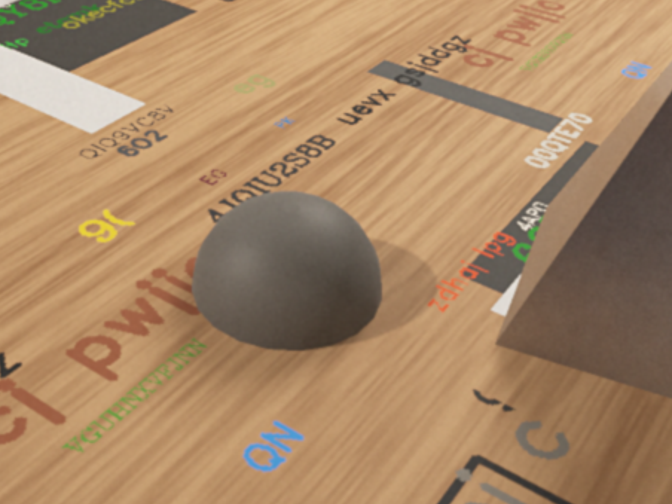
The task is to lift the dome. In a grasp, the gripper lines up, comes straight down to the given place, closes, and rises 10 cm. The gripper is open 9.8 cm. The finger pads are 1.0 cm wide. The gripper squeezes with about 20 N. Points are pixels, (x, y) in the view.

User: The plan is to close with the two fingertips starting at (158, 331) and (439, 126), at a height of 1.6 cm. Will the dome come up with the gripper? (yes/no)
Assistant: no
